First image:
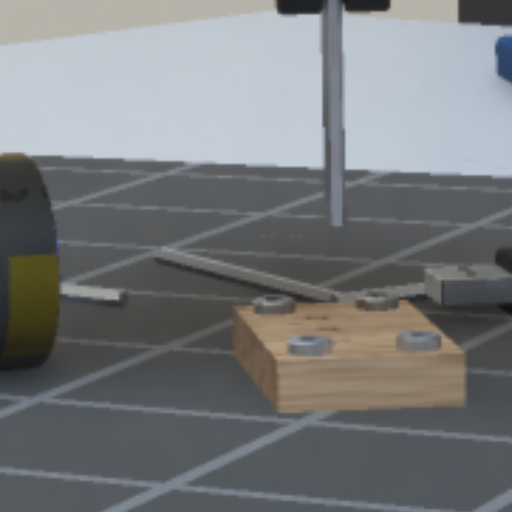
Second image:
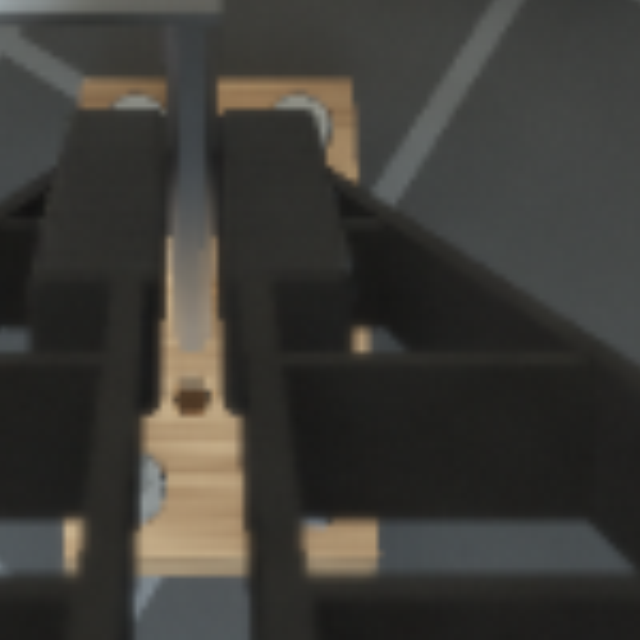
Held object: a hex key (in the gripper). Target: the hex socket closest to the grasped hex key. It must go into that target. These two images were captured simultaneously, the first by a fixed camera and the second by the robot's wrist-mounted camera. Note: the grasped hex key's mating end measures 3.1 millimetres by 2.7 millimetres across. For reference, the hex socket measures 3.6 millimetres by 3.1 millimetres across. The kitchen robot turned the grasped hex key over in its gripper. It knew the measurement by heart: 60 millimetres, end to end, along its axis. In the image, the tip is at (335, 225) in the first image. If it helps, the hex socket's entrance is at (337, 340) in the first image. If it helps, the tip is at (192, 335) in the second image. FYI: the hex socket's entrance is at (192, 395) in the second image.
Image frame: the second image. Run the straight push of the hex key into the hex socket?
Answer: Yes. It's lined up and straight, so slide it straight in.
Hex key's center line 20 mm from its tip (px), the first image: (333, 89)
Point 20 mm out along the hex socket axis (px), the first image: (335, 204)
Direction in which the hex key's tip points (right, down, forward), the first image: [0.03, 0.99, 0.12]
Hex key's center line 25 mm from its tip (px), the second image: (192, 224)
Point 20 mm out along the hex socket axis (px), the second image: (192, 324)
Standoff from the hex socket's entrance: 16.9 mm
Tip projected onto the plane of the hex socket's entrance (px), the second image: (192, 393)
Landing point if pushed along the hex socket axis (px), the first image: (337, 340)
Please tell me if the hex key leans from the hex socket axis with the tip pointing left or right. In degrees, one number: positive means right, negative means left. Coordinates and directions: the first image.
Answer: 0
